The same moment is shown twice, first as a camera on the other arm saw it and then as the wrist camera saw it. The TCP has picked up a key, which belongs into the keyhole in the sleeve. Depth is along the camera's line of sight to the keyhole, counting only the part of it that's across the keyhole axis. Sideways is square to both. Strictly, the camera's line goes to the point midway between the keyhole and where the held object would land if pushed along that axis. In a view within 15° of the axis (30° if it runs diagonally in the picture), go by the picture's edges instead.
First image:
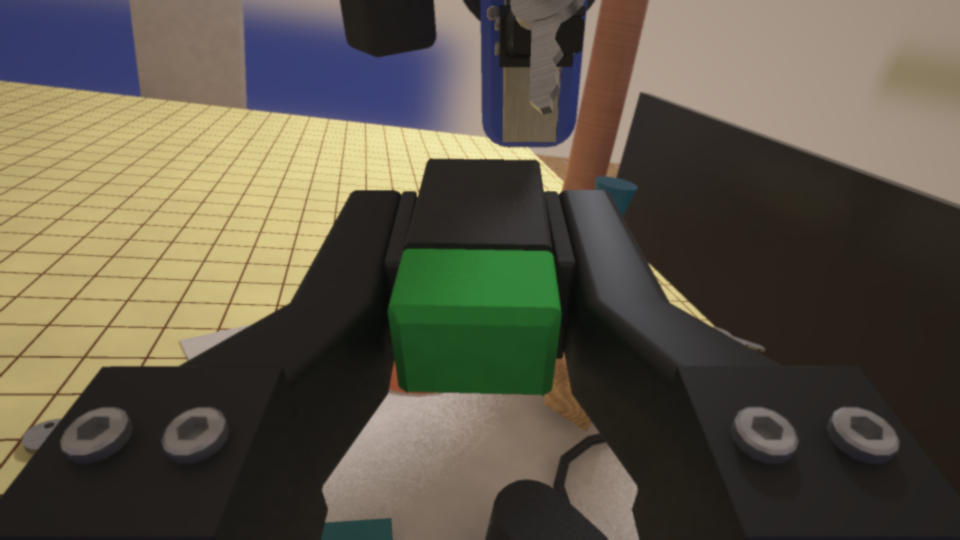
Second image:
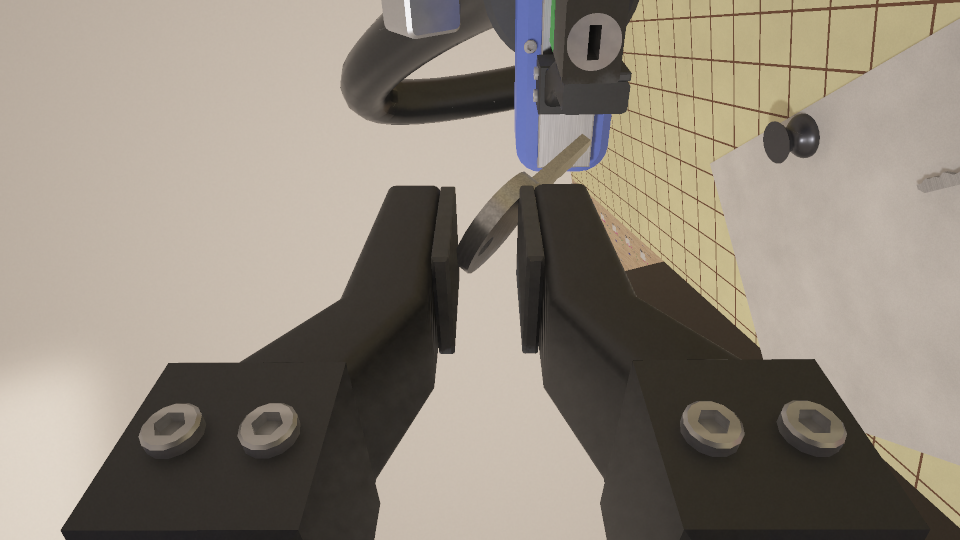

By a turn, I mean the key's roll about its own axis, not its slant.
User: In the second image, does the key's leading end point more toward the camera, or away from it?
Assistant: Away
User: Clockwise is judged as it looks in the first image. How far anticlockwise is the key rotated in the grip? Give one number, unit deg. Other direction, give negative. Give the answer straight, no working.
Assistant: 24
